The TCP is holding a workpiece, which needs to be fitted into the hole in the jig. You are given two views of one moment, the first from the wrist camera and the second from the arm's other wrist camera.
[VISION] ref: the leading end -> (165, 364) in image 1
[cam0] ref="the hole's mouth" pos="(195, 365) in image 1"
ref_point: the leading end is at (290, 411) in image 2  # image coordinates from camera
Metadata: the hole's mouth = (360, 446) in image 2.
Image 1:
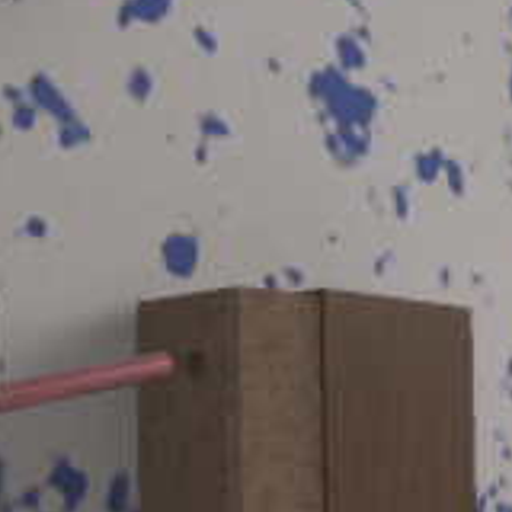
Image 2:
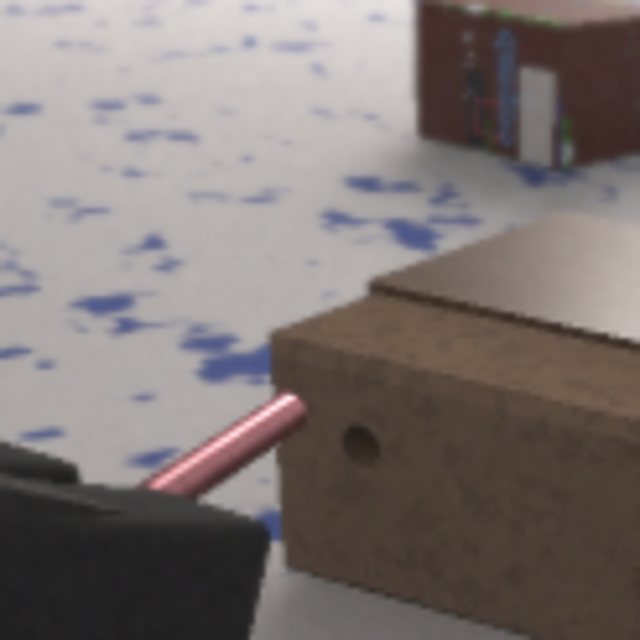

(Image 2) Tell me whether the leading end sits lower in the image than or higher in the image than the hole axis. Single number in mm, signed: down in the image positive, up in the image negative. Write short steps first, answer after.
Leading end at (290, 411), hole at (360, 446)
Gap along the axis ≈ 8.6 mm
Pushed straight in, it lands at (363, 380)
Its miss has a component of 58.9 px up in the image
Scale that way ≈ 12.77 px/mm
Offset = 58.9 / 12.77 = 4.6 mm
Final answer: -4.6

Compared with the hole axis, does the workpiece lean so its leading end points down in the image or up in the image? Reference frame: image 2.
up

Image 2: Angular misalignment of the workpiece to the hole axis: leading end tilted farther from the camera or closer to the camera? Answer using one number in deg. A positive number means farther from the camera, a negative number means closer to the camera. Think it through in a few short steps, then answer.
Leading end at (290, 411)
10 mm back along its center line: (219, 458)
If it were straight, that would be at (194, 453)
The difference has a component of 18.2 px closer to the camera
At about 10.24 px/mm, that's 18.2 / 10.24 = 1.8 mm
Its rear end leans asin(1.8 / 10) = 10° that way, so its leading end points farther from the camera
Final answer: 10

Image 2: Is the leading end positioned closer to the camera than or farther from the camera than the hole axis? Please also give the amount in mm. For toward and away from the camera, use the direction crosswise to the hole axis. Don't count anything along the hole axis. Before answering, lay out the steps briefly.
Image 2: leading end at (290, 411), hole at (360, 446)
Image 1: leading end at (165, 364), hole at (195, 365)
Let g be the gap along the axis, d the offset away from image 2's camera, and s the offset downward in image 2
s ≈ -4.6 mm
In image 2 it looks 3.3 mm out along the axis: 0.68 g + 0.73 d + 0.02 s = 3.3
In image 1 it looks 0.0 mm across the axis (down is positive): -0.8 d + 0.6 s = 0.0
Solving: g = 8.7 mm, d = -3.4 mm
Final answer: closer, 3.4 mm

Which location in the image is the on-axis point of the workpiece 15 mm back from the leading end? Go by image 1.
(51, 387)

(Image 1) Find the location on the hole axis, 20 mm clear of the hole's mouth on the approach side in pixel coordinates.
(50, 358)

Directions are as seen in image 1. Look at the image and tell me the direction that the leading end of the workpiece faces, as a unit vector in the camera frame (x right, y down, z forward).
[0.61, -0.21, 0.77]

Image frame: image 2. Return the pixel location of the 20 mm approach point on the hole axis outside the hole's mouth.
(180, 533)

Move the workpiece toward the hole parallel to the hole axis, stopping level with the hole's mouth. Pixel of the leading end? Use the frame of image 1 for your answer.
(223, 367)
